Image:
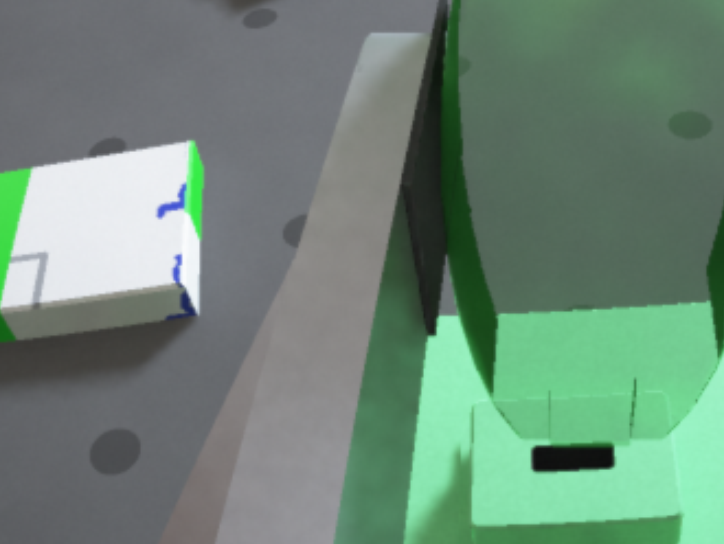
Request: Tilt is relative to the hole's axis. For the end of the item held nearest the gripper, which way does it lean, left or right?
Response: right

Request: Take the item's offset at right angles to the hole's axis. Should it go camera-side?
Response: No.

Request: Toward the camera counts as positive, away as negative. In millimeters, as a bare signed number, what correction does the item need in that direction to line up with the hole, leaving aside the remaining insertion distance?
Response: -2.4

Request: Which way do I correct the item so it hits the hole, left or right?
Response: left
